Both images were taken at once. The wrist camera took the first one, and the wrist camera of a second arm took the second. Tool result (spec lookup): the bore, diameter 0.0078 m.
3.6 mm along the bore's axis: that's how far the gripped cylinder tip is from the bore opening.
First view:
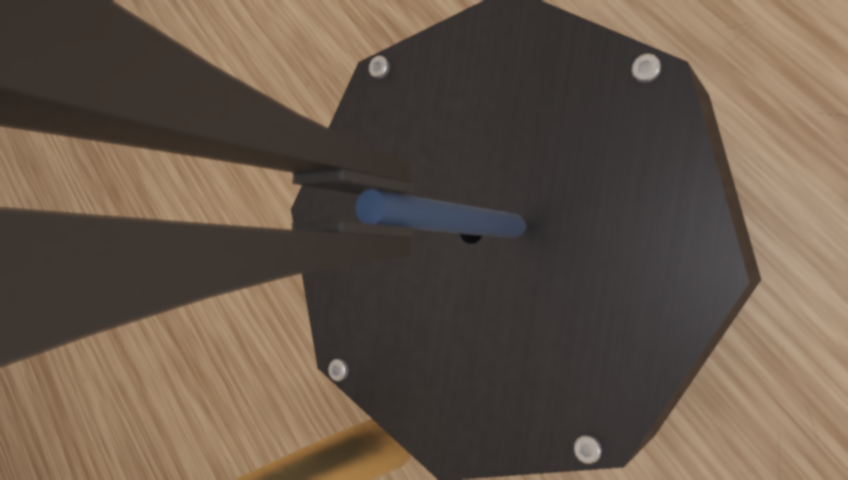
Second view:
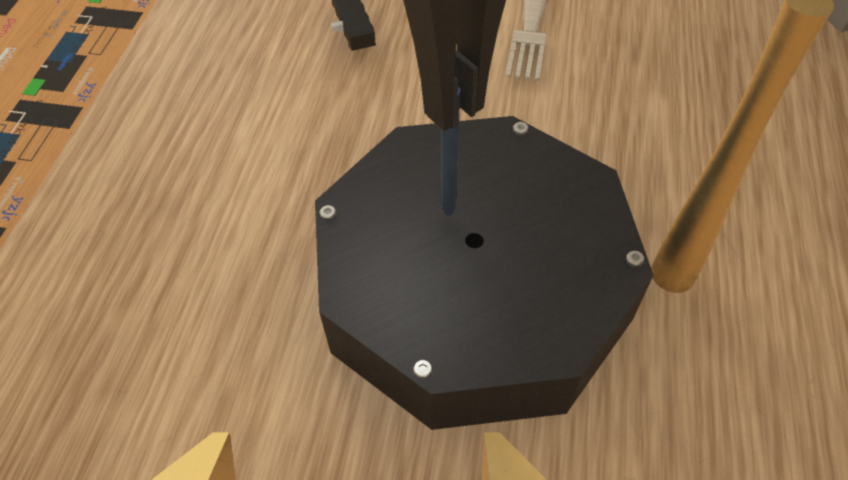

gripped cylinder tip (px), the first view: (518, 226)
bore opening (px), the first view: (471, 230)
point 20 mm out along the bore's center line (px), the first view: (435, 227)
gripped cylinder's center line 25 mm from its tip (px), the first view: (476, 221)
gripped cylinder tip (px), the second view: (448, 211)
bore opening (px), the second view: (474, 240)
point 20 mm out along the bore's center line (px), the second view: (476, 210)
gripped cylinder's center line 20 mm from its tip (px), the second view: (449, 180)
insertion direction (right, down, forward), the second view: [0.02, 0.57, 0.82]
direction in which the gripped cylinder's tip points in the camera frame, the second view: [0.02, 0.57, 0.82]
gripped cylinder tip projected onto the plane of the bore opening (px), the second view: (448, 216)
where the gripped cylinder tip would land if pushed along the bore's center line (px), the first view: (524, 227)
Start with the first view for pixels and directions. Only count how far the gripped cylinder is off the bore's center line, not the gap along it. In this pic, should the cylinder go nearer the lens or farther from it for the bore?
Farther
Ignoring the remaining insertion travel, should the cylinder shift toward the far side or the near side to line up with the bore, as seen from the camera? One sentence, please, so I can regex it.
It should shift toward the far side.
